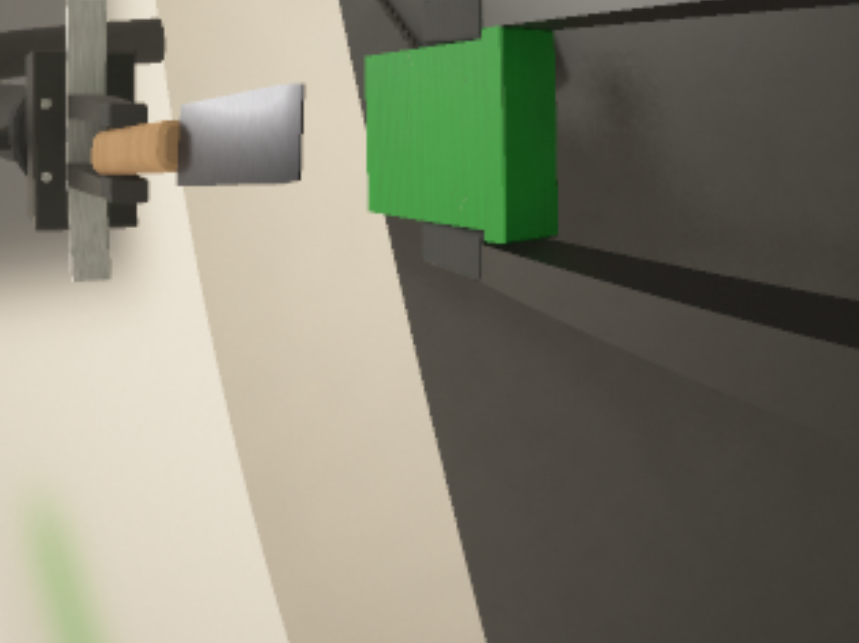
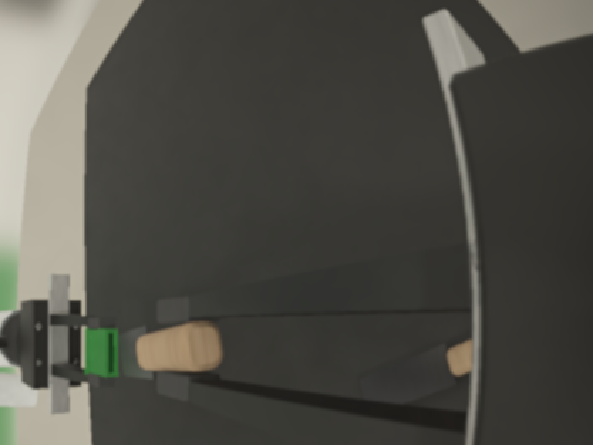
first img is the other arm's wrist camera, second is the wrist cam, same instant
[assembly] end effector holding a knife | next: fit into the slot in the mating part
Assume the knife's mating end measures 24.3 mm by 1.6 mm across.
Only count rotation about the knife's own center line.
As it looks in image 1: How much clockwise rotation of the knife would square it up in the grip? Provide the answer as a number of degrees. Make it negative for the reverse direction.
-6.8
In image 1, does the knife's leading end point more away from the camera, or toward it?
toward
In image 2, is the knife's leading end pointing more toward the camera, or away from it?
away
